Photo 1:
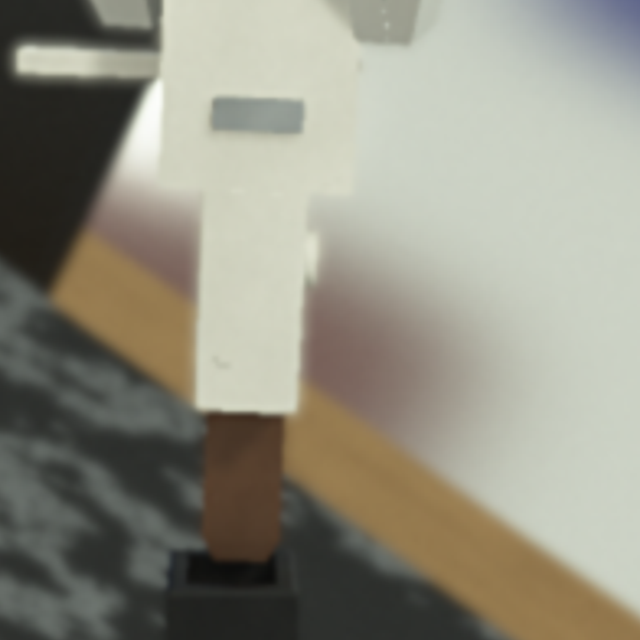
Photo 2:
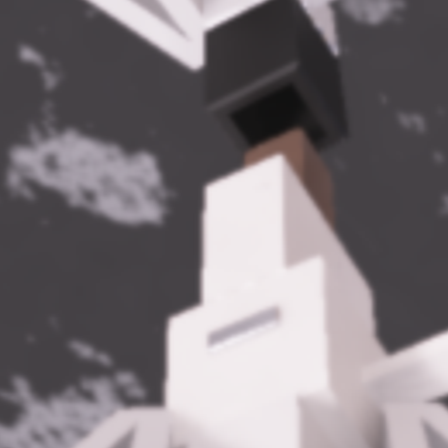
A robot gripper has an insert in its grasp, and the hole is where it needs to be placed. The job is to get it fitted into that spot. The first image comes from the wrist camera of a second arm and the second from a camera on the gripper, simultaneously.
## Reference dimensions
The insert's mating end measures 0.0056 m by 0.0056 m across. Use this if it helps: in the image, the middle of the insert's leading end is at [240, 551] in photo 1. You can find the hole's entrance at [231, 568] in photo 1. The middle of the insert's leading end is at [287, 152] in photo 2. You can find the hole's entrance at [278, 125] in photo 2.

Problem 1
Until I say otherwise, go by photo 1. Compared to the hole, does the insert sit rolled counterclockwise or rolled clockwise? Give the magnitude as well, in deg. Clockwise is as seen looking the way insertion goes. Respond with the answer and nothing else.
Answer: Clockwise, 1 degree
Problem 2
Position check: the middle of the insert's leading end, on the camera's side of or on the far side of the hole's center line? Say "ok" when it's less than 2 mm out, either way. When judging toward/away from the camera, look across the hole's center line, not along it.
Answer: Far side
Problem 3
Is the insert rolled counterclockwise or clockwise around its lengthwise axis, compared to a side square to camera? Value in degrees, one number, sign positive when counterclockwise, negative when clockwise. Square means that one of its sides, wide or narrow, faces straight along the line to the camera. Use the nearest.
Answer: 0
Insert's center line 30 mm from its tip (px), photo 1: [258, 131]
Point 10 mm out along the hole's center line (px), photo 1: [231, 431]
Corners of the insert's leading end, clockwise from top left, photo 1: [215, 542], [265, 544], [265, 561], [214, 559]
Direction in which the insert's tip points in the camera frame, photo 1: [-0.04, 0.96, 0.28]
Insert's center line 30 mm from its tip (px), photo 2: [294, 385]
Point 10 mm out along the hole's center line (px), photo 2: [283, 191]
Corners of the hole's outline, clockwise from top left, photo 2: [227, 114], [292, 82], [327, 135], [264, 167]
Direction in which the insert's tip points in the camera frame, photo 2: [-0.01, -0.55, 0.83]
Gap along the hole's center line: 0 mm
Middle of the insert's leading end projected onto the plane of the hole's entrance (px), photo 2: [287, 151]
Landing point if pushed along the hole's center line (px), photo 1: [240, 554]
